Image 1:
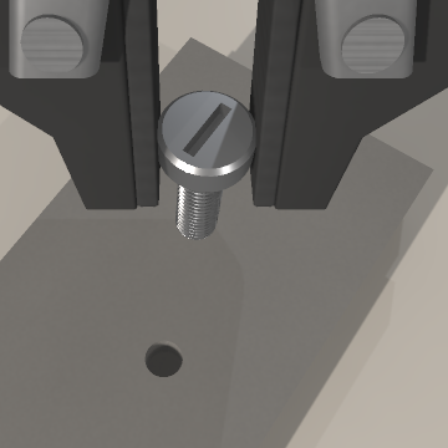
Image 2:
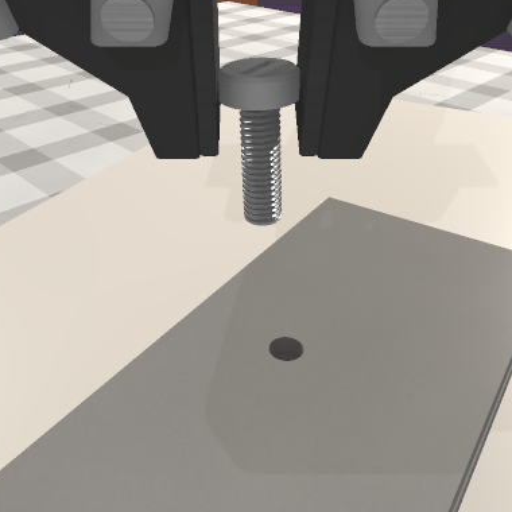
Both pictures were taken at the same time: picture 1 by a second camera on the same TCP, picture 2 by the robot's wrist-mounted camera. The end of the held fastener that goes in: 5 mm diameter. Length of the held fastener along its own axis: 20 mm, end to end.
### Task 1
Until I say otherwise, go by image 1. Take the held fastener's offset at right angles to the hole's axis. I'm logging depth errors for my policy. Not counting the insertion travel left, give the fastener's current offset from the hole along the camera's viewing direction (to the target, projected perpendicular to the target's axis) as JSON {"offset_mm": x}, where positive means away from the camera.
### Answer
{"offset_mm": 8.5}

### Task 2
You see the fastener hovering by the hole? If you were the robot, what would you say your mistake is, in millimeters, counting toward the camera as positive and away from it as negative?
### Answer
-8.5 mm

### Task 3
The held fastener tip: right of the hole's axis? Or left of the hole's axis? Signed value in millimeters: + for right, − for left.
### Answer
5.0

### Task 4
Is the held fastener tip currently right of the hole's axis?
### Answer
Yes

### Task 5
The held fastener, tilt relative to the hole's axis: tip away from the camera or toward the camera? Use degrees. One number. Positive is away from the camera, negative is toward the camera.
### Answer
0

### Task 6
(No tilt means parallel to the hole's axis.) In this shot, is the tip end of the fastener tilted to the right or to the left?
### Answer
It's tilted to the left.
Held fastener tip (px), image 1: [196, 222]
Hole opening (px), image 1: [163, 358]
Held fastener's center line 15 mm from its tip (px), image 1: [204, 155]
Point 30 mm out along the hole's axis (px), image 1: [155, 290]
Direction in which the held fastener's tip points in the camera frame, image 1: [-0.04, 0.37, 0.93]
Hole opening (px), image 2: [286, 348]
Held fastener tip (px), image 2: [262, 217]
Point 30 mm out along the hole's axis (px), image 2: [293, 189]
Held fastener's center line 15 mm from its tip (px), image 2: [259, 106]
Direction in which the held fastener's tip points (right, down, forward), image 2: [0.04, 0.87, 0.49]
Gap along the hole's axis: 30.3 mm
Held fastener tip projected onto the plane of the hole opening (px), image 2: [259, 386]
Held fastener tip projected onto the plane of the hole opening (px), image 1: [193, 306]

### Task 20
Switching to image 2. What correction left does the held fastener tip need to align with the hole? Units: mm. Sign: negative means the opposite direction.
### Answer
-4.1

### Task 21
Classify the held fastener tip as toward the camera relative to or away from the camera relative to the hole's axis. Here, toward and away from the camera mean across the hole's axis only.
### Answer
Toward
